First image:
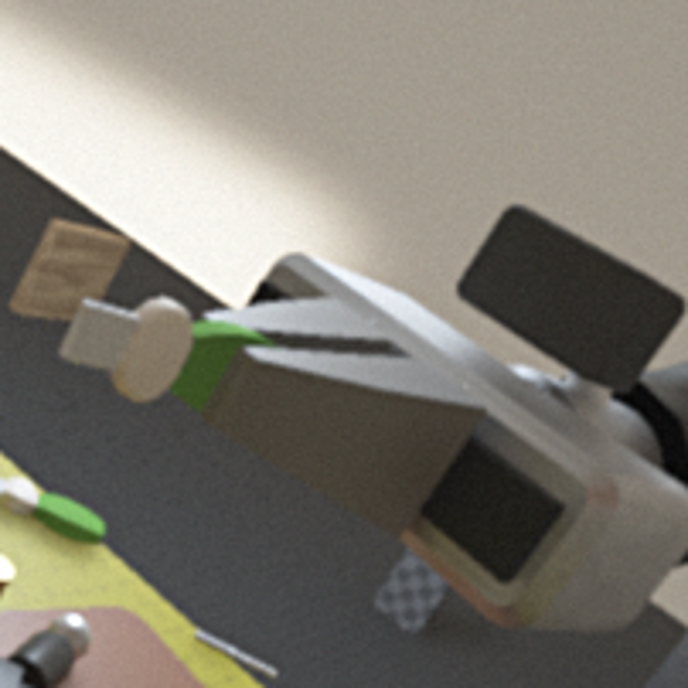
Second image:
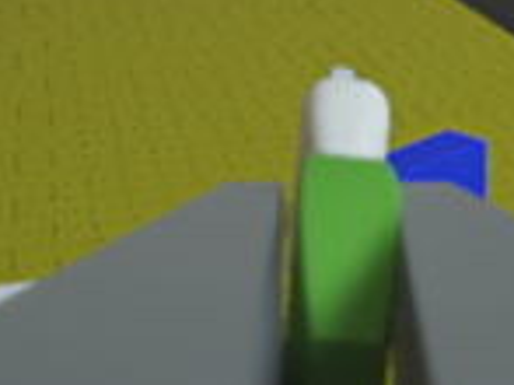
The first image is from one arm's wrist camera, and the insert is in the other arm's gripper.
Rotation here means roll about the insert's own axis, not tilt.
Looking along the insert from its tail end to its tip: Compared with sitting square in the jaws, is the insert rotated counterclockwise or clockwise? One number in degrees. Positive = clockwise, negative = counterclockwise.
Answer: 5

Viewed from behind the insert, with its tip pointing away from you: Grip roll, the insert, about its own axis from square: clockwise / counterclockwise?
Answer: Clockwise

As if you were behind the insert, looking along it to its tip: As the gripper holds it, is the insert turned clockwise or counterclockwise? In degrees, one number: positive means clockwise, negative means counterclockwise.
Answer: 5
